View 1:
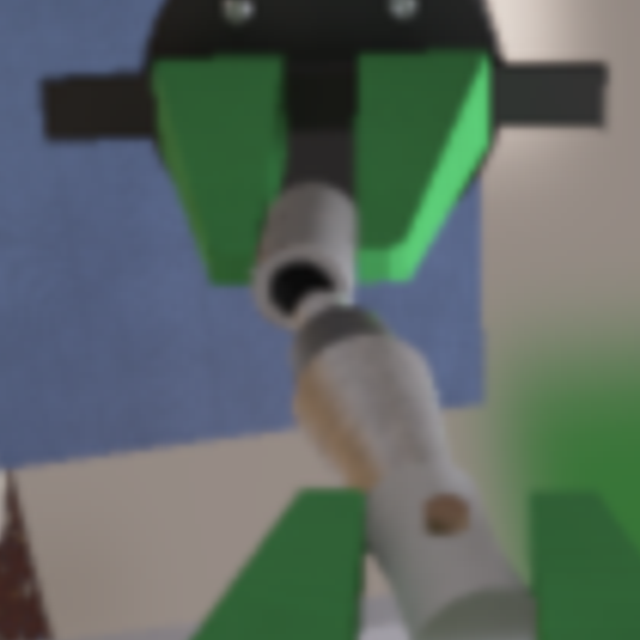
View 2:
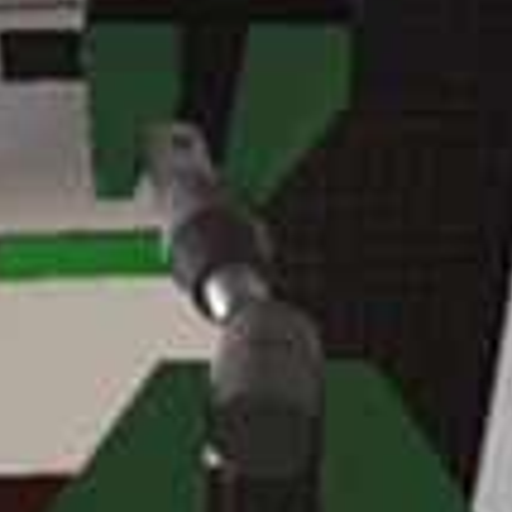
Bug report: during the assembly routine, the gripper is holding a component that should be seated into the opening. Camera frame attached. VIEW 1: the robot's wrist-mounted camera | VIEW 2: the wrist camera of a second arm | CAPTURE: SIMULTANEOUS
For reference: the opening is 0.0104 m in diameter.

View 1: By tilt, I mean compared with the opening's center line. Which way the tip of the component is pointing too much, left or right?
It points too much to the left.

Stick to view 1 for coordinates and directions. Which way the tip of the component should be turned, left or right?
It should be turned to the right.

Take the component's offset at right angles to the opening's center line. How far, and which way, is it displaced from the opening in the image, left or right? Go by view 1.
4.1 mm right
